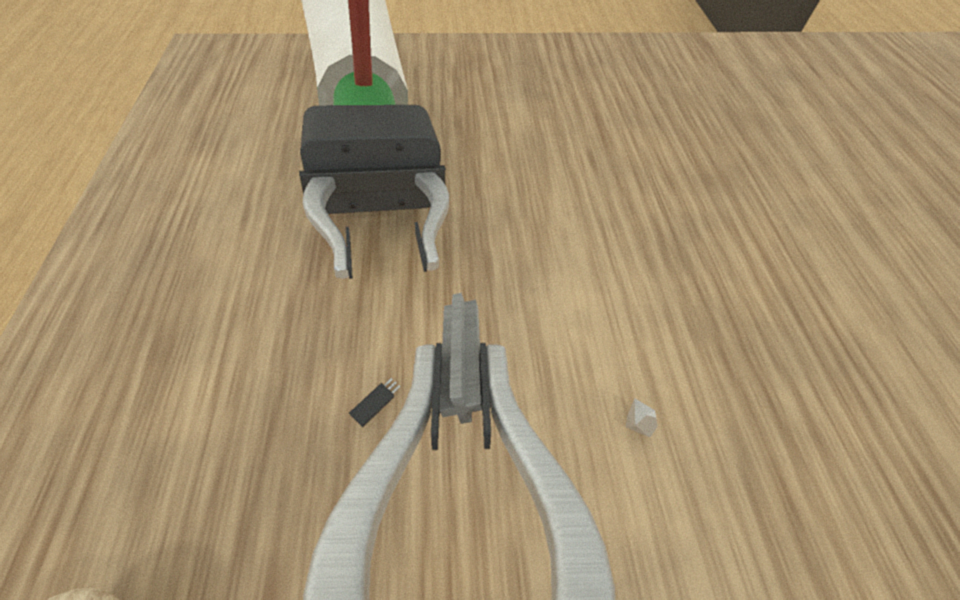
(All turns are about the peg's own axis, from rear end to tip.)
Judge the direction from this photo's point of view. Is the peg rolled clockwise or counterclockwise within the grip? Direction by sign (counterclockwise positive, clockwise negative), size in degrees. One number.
14
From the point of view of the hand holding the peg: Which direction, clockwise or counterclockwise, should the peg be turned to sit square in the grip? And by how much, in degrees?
clockwise, 14°
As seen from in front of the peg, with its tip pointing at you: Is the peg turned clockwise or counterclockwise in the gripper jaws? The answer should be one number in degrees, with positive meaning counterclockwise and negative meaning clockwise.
-14
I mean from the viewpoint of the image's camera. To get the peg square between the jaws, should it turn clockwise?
yes
